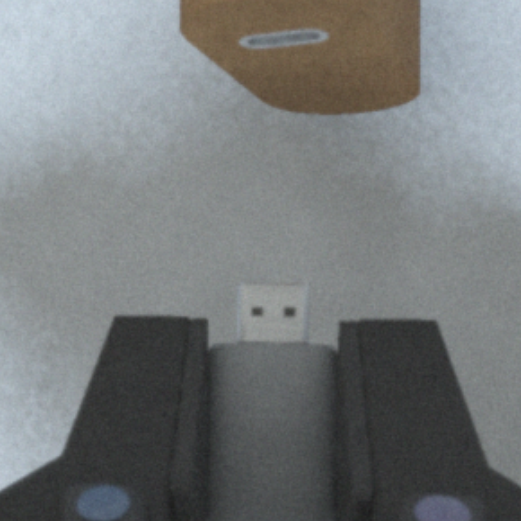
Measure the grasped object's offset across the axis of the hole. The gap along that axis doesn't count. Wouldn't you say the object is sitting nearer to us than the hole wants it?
Yes

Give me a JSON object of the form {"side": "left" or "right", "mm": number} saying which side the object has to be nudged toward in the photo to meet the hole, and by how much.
{"side": "right", "mm": 1}

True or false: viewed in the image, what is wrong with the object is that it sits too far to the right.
False

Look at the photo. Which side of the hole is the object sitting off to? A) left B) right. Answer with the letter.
A
